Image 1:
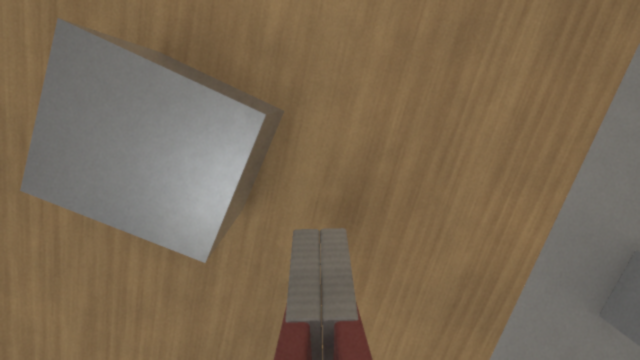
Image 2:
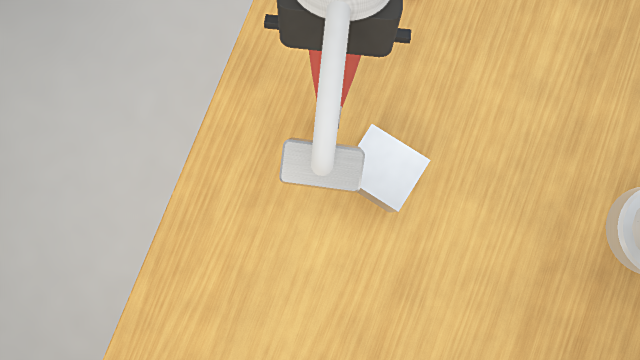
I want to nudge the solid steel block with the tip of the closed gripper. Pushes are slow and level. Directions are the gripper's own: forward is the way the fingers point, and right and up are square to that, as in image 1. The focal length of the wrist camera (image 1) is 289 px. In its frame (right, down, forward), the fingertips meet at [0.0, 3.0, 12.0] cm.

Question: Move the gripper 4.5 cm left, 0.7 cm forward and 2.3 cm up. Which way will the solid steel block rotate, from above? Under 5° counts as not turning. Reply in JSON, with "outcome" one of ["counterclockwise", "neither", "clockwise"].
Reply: {"outcome": "clockwise"}
